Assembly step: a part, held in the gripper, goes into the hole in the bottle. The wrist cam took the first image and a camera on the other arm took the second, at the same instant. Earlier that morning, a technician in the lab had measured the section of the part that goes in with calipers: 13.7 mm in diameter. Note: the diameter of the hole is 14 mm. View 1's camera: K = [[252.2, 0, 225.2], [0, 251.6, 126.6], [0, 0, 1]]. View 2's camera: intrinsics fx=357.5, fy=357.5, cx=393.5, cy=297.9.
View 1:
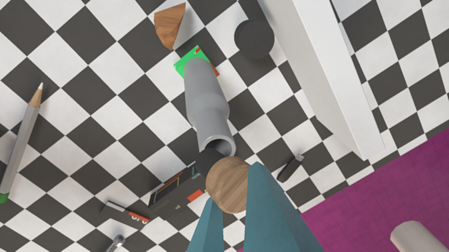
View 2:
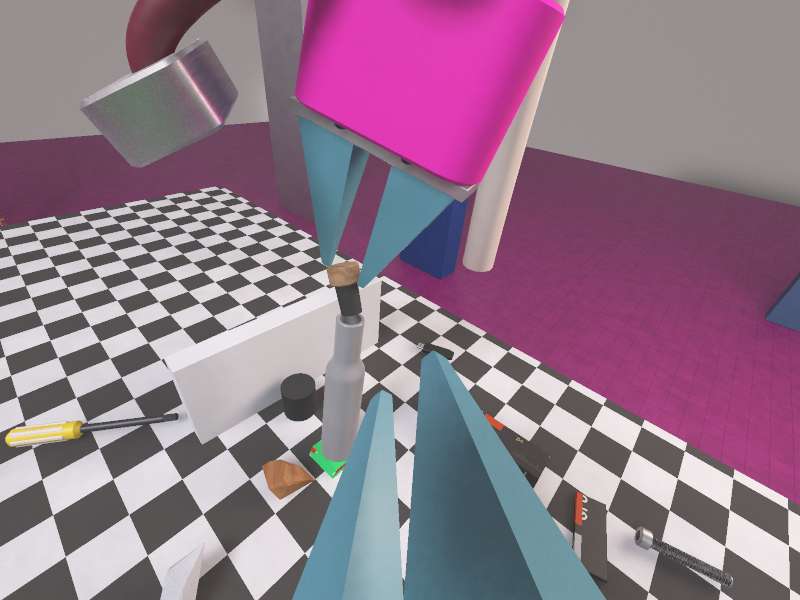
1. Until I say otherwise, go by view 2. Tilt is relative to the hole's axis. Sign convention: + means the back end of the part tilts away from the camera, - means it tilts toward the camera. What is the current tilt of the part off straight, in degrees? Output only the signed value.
+15.5

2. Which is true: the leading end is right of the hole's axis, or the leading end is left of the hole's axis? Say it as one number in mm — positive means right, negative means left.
+1

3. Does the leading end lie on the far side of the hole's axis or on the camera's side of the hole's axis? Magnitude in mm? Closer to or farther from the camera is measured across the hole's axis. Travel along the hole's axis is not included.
6 mm to the camera's side

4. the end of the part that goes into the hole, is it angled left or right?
right

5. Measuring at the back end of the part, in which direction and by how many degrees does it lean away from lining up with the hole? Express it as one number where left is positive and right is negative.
+15.8°

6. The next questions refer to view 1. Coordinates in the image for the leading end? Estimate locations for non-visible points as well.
(208, 161)

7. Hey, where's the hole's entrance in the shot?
(218, 150)

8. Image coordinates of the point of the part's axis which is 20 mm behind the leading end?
(228, 179)

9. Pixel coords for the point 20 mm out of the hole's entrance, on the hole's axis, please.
(225, 177)

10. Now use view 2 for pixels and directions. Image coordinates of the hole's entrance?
(350, 318)

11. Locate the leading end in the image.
(351, 312)

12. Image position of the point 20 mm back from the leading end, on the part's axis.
(345, 281)

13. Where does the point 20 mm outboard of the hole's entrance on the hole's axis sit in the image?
(353, 291)

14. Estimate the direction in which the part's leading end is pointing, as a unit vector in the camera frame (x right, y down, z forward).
[0.15, 0.95, 0.27]

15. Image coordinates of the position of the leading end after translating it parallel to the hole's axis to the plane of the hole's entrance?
(350, 323)

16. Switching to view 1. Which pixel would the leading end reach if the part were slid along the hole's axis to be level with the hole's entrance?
(206, 150)

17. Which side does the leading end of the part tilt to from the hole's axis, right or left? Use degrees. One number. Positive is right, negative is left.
-19.3

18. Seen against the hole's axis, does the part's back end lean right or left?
right
